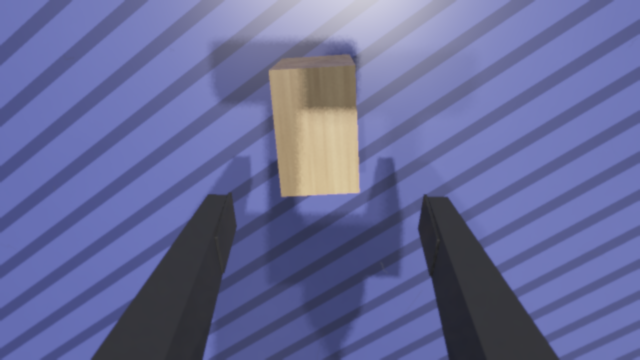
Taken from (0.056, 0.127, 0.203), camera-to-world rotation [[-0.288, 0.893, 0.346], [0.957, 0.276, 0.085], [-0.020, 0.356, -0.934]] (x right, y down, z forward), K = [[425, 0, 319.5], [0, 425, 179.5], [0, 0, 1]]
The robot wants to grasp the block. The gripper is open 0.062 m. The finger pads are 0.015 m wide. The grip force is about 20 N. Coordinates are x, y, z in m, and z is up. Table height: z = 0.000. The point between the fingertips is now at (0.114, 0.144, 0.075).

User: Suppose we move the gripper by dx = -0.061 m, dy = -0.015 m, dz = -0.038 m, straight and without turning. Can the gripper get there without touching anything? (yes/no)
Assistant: yes

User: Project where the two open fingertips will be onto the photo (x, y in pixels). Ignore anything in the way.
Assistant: (252, 10) and (423, 11)
